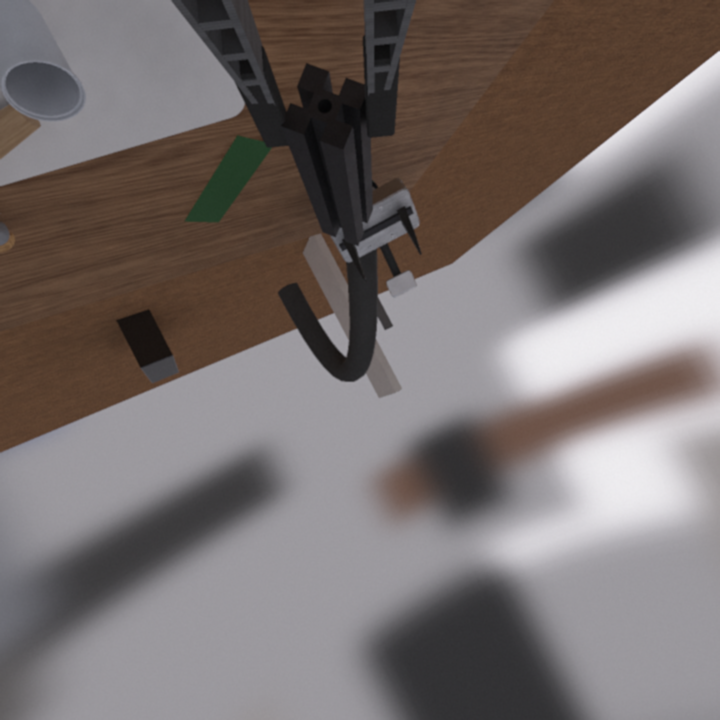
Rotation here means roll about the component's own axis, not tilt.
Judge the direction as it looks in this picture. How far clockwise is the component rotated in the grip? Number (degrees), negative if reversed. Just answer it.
26

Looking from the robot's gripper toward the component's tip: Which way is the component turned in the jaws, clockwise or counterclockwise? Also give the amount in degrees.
clockwise, 26°

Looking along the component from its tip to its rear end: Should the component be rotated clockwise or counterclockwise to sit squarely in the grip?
clockwise

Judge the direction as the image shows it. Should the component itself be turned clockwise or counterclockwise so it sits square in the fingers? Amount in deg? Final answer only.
counterclockwise, 26°
